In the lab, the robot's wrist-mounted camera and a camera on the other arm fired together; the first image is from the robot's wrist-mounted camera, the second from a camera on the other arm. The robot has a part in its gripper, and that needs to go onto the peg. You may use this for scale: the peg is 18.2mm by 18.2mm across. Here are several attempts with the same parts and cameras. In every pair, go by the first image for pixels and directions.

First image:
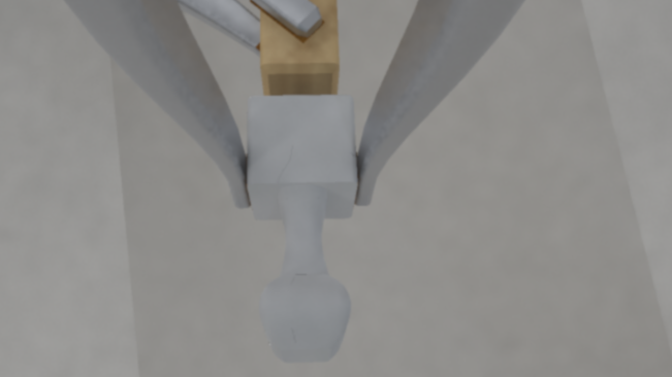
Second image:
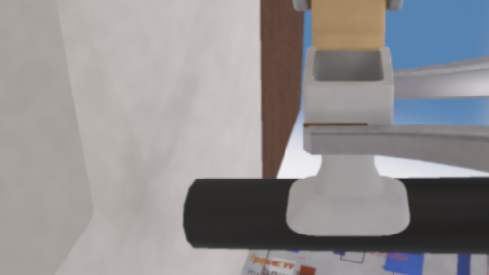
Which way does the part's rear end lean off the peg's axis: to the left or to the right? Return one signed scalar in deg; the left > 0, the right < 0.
0.0
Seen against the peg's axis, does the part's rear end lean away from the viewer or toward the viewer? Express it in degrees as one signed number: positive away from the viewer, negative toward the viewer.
0.0
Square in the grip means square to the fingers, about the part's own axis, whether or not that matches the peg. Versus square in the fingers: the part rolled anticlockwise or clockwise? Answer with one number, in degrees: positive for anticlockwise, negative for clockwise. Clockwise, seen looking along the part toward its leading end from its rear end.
0.0

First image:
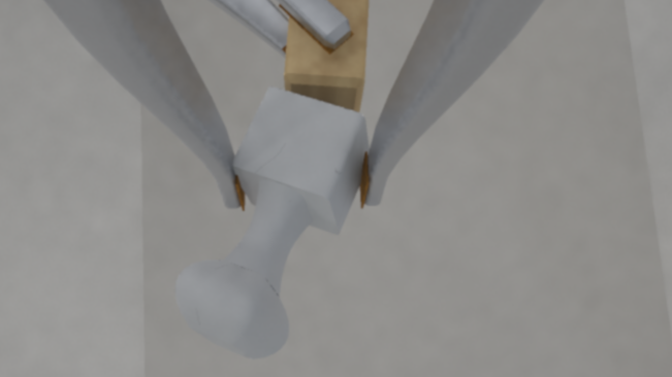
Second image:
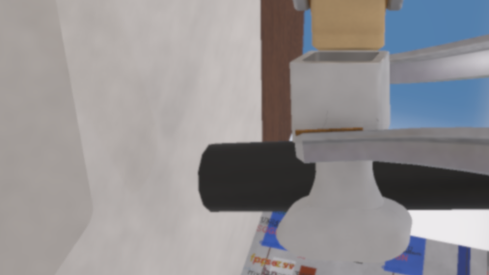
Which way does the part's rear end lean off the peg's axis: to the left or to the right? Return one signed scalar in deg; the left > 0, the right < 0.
18.8
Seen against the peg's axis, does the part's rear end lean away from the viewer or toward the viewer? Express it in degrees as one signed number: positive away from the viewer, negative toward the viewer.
-1.0
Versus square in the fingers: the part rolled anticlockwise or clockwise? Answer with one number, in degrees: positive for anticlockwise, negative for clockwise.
9.1

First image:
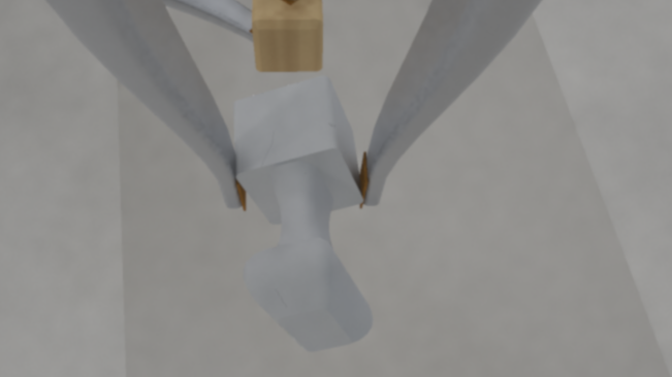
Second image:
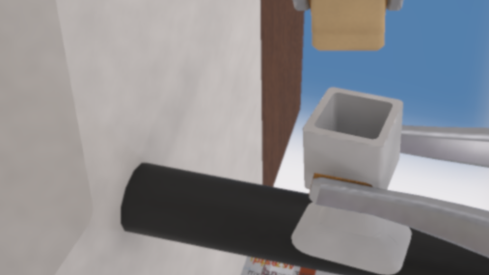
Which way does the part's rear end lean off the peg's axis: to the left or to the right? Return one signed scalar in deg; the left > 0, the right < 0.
-3.8
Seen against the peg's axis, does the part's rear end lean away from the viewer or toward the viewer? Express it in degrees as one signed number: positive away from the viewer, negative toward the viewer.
0.7
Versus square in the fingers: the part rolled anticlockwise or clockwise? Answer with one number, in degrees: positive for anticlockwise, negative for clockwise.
18.1

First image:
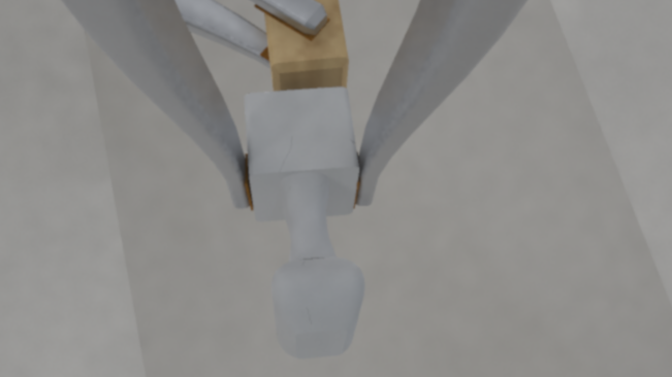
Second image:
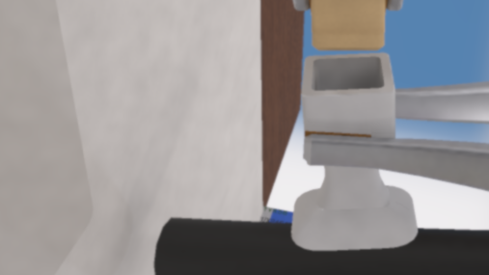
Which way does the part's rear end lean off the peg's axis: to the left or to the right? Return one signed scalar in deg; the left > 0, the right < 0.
1.1
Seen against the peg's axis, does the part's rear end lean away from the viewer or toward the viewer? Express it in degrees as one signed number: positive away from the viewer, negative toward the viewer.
-2.4
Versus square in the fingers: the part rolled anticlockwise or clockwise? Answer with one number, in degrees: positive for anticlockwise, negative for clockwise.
-0.6
